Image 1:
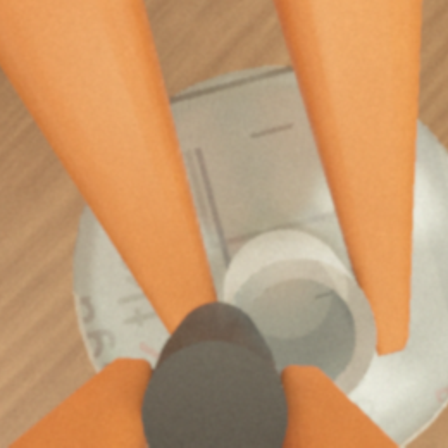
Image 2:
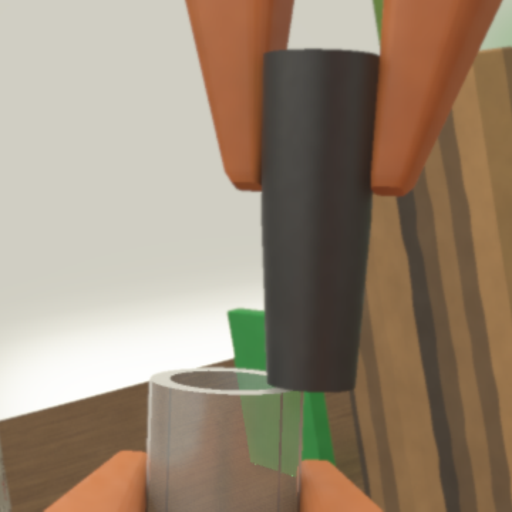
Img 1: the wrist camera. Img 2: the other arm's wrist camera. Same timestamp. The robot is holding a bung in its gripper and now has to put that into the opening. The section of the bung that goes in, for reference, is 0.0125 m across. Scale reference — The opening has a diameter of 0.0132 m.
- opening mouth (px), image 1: (299, 334)
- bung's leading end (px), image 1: (217, 345)
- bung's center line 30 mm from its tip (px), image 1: (215, 397)
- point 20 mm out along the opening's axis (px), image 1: (310, 366)
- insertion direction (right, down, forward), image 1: [0.04, 0.05, 1.00]
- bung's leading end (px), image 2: (310, 384)
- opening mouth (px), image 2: (226, 380)
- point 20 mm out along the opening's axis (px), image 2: (231, 207)
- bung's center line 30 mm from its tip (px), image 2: (319, 121)
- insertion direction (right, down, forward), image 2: [-0.03, 1.00, -0.01]
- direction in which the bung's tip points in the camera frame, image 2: [-0.03, 1.00, -0.01]
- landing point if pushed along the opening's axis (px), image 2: (310, 386)
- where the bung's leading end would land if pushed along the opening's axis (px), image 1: (217, 344)
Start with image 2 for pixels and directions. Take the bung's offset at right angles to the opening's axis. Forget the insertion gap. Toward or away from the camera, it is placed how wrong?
Too much toward the camera
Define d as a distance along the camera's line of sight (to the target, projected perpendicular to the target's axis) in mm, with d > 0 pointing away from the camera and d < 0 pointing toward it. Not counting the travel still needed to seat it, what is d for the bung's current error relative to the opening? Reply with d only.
-1
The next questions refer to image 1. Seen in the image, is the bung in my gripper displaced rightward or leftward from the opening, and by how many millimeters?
Leftward, 10 mm
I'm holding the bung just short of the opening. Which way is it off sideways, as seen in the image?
Left.
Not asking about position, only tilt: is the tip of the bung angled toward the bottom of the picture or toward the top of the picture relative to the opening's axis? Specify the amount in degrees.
0 degrees
